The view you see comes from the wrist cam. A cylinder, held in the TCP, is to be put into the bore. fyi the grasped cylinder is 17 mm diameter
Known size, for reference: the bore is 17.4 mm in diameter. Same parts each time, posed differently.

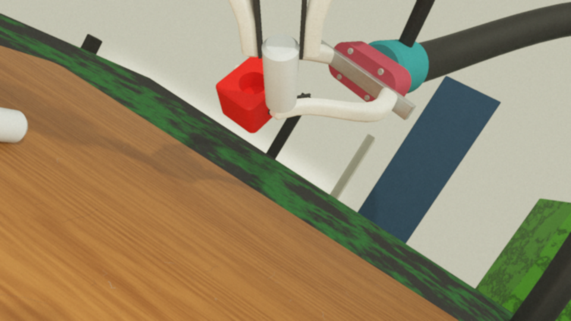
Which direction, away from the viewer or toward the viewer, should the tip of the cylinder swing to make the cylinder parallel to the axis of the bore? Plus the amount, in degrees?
0°
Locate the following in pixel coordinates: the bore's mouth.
[253, 82]
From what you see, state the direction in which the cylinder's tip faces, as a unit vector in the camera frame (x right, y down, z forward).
[-0.01, 0.48, 0.87]

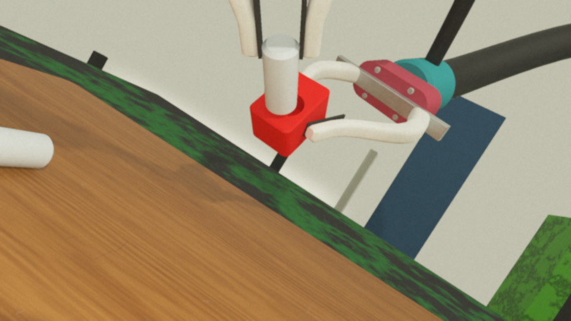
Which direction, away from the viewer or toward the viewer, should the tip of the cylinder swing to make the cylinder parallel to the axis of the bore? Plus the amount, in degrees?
0°
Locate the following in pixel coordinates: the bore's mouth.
[289, 104]
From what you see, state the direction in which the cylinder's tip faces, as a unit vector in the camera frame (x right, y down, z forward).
[-0.01, 0.52, 0.85]

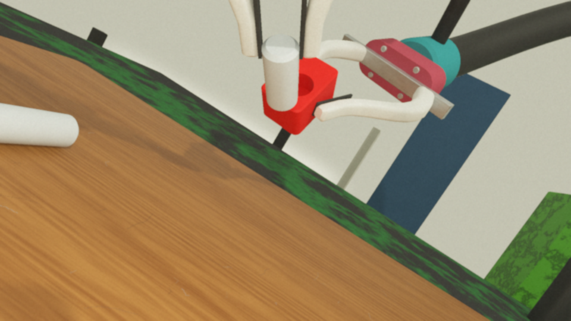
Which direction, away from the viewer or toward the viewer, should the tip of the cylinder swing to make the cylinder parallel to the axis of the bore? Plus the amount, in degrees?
Toward, 2°
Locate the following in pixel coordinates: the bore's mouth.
[299, 84]
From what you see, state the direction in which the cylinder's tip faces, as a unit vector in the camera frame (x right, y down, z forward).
[0.01, 0.43, 0.90]

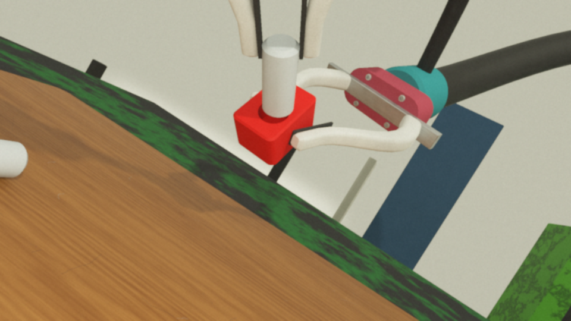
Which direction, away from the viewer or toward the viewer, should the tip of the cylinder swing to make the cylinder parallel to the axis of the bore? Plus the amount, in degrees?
Away, 3°
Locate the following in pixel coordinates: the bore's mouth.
[273, 111]
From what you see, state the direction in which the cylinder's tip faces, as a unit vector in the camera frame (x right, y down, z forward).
[-0.06, 0.59, 0.81]

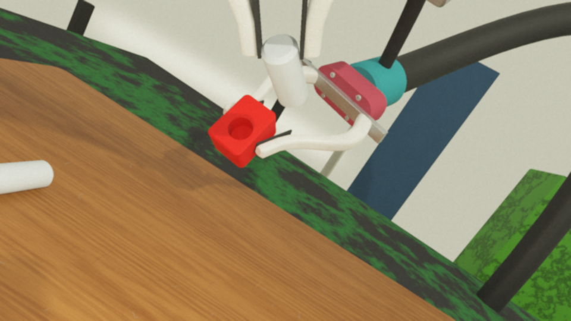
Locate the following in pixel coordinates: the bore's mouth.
[240, 128]
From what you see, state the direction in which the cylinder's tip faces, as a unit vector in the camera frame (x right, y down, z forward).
[0.18, 0.36, 0.91]

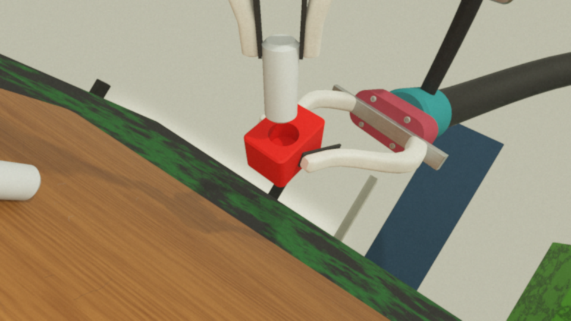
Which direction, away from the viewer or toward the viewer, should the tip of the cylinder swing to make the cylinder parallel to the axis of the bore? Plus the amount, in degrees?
Away, 12°
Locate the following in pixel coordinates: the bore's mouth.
[283, 133]
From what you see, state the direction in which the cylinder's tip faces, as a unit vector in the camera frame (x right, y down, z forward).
[-0.01, 0.74, 0.67]

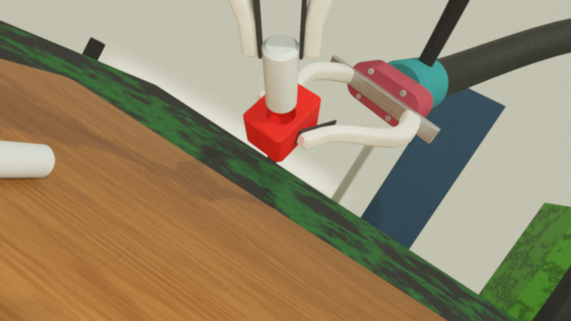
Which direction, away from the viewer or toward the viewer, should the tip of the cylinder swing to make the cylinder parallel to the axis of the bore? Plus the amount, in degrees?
0°
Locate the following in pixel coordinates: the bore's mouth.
[281, 112]
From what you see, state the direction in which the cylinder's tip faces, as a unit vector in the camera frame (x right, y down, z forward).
[-0.01, 0.48, 0.87]

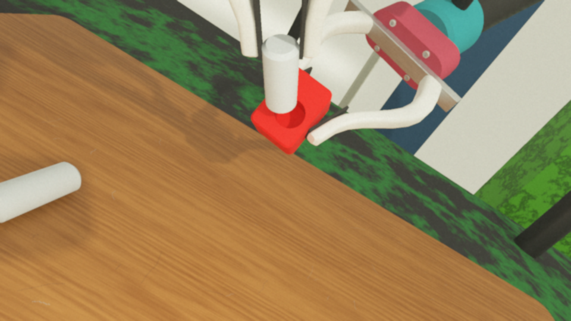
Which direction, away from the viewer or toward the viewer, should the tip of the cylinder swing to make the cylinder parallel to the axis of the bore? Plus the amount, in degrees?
Away, 20°
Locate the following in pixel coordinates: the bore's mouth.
[290, 113]
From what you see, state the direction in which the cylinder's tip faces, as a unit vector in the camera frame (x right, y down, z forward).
[-0.01, 0.48, 0.87]
